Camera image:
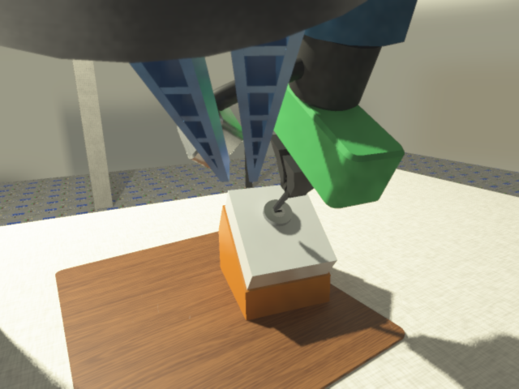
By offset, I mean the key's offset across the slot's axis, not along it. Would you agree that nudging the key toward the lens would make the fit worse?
Yes
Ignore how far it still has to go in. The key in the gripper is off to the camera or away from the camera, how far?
To the camera, 7.1 mm.
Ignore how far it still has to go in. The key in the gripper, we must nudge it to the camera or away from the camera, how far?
Away from the camera, 7.1 mm.
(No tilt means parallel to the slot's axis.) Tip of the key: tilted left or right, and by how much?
Left by 14°
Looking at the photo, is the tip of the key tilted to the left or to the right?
To the left.
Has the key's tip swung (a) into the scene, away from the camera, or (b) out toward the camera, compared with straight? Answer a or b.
b
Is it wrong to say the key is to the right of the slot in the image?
Yes
